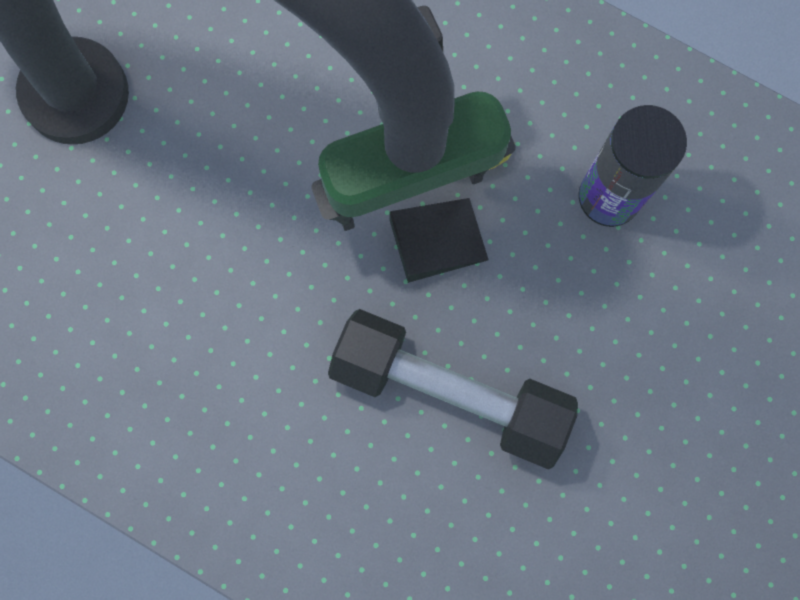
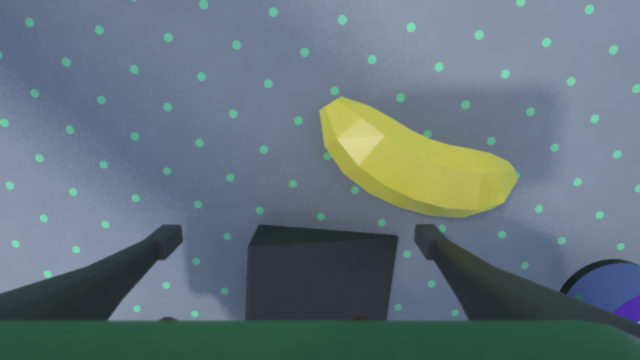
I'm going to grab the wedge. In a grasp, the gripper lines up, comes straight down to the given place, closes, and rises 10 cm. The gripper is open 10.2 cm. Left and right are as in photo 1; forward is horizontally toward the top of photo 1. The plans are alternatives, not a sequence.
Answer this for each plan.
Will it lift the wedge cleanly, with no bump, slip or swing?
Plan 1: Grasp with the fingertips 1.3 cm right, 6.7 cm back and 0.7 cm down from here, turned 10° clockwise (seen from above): No.
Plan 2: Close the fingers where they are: No.
